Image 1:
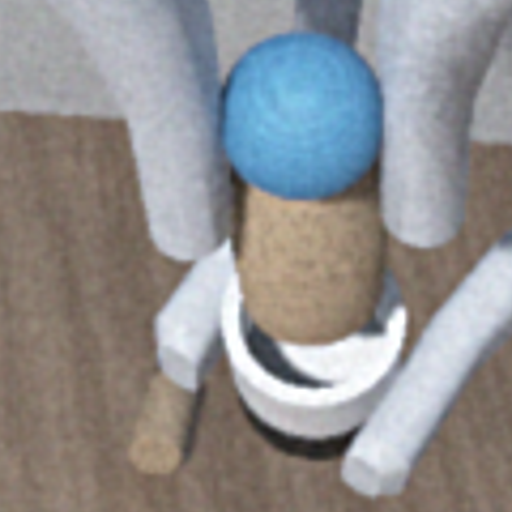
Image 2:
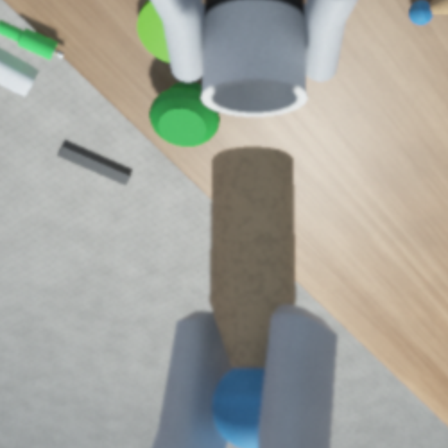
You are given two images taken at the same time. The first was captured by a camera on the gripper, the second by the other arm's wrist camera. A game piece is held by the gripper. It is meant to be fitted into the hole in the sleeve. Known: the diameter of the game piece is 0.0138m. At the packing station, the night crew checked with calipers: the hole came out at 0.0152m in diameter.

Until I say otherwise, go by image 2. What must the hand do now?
It's lined up and straight, so guide it straight in.
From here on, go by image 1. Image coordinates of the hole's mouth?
(313, 316)
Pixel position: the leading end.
(311, 279)
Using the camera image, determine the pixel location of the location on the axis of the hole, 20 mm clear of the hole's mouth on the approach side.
(310, 252)
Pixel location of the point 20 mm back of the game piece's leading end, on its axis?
(307, 206)
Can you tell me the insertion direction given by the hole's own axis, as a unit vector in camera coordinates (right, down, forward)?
[-0.03, 0.27, 0.96]
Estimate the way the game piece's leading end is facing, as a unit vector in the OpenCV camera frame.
[-0.03, 0.27, 0.96]
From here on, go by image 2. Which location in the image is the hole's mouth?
(254, 98)
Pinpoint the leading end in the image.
(252, 157)
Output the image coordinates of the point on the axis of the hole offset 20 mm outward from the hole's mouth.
(254, 212)
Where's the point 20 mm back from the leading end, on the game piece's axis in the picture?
(252, 277)
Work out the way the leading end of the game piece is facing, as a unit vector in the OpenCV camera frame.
[0.00, -0.94, 0.33]
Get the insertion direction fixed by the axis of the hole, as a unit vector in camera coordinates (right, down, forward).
[0.00, -0.94, 0.33]
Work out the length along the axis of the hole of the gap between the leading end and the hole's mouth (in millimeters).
11 mm
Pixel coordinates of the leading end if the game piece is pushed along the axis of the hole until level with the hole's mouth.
(252, 98)
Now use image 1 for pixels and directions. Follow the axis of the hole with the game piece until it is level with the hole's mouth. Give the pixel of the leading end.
(313, 311)
